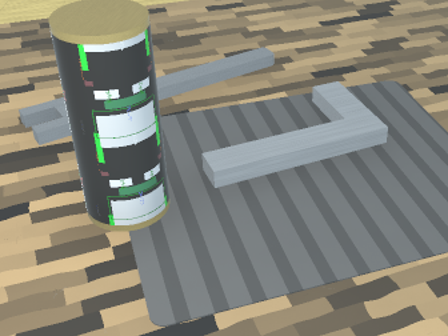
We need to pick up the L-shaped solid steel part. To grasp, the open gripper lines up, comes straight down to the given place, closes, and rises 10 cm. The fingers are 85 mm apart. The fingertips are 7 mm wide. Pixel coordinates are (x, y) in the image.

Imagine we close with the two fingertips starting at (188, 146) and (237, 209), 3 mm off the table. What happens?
It swings in the fingers, since they grip too far from its center of mass.
